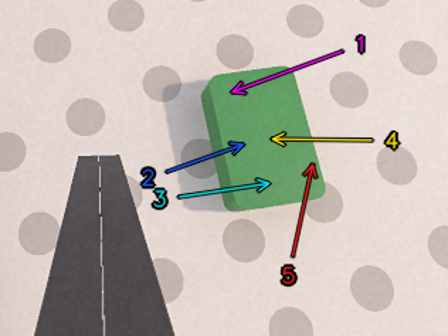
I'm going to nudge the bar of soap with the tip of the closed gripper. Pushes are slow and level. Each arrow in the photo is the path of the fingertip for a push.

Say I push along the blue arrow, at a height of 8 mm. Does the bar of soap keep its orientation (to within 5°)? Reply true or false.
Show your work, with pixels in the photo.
The push goes from (166, 171) to (242, 144).
In the photo, it goes mostly right.
The center of mass is at (258, 139).
The push's line passes through the center of mass.
Pushing right, through the center of mass, slides it with almost no turn.
Answer: true
